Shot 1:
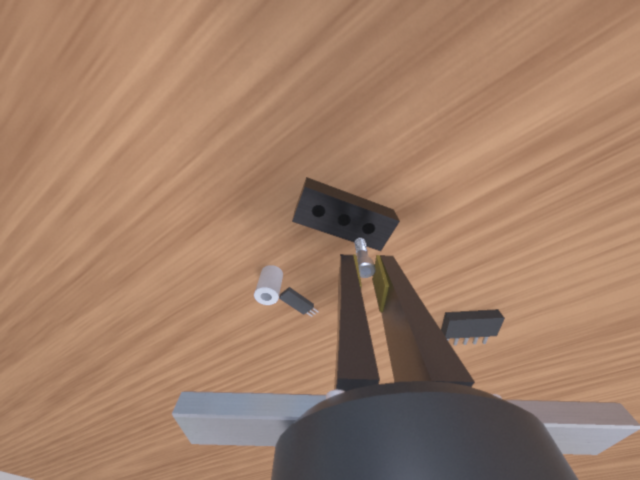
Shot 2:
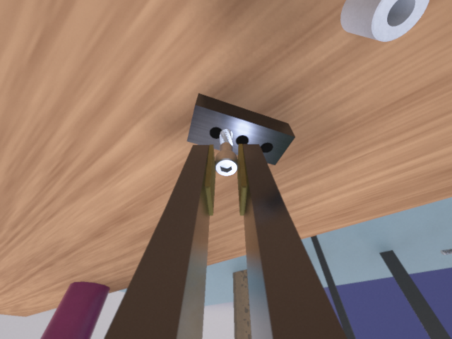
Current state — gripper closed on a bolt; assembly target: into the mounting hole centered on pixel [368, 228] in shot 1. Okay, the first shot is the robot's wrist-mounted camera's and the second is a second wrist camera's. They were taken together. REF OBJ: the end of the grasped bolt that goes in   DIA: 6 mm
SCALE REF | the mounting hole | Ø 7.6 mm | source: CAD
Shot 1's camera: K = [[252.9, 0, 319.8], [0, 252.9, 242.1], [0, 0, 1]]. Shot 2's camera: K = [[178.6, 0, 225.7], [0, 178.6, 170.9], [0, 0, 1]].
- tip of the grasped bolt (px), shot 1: (359,242)
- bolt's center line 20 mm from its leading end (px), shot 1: (364,265)
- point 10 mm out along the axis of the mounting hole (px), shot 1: (371,238)
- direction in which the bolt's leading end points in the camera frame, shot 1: [0.02, -0.55, 0.83]
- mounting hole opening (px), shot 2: (216,133)
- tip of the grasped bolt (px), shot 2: (226,133)
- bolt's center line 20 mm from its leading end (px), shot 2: (226,160)
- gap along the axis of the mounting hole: 7.8 mm
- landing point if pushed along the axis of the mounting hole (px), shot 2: (226,125)
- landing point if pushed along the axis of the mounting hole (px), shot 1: (358,235)
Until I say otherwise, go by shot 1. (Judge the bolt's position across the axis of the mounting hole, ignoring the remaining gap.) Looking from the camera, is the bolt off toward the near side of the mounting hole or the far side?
Far side
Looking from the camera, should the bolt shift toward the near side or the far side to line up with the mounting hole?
Near side
